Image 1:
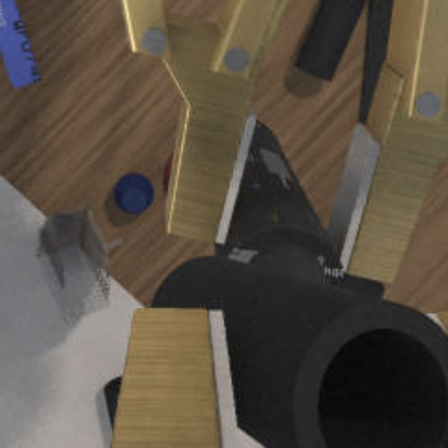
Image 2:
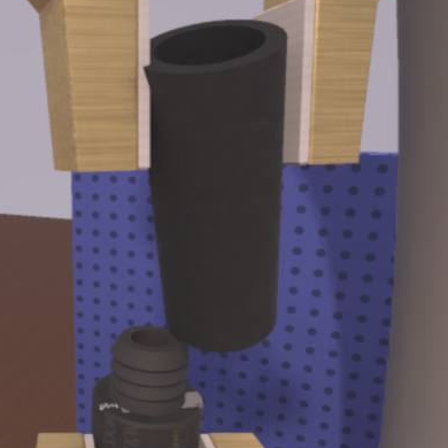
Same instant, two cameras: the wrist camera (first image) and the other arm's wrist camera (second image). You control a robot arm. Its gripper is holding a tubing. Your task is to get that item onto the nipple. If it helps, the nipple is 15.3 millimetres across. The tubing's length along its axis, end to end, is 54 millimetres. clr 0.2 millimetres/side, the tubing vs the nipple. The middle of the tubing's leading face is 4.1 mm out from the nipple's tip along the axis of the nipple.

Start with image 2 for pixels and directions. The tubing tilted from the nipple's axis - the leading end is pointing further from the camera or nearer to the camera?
Further
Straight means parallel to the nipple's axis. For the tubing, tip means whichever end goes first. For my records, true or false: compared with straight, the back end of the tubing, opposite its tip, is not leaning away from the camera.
True
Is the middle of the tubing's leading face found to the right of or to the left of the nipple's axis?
Right
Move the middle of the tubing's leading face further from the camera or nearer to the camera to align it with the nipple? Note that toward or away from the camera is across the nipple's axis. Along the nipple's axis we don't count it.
Nearer
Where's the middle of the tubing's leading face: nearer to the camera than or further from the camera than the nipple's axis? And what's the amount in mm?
Further, 7 mm
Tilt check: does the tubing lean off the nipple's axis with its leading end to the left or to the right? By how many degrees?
Right, 7 deg
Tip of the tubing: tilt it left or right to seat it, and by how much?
Left by 7°
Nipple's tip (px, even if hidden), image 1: [294, 314]
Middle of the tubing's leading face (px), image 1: [210, 323]
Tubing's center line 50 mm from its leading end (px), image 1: [365, 396]
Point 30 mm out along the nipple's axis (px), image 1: [328, 413]
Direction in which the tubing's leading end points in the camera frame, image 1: [-0.27, 0.17, 0.95]
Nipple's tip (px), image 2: [150, 338]
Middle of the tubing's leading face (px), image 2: [219, 313]
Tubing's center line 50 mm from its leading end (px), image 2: [209, 71]
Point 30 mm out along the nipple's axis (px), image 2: [160, 187]
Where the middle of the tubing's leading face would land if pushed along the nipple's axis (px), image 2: [217, 332]
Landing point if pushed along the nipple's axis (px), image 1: [208, 312]
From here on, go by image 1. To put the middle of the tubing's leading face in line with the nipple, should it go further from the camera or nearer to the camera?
Further
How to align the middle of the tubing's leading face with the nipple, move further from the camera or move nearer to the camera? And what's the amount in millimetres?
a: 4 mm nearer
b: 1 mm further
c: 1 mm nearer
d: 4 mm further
d
